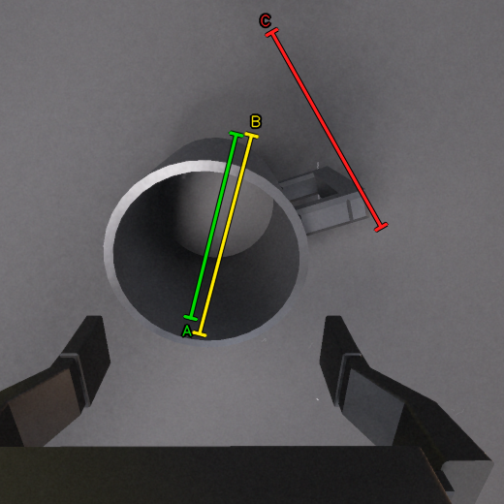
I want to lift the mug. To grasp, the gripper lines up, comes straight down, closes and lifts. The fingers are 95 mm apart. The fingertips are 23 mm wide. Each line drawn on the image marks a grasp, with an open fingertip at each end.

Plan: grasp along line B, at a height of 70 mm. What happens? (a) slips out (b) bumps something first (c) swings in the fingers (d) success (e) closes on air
d
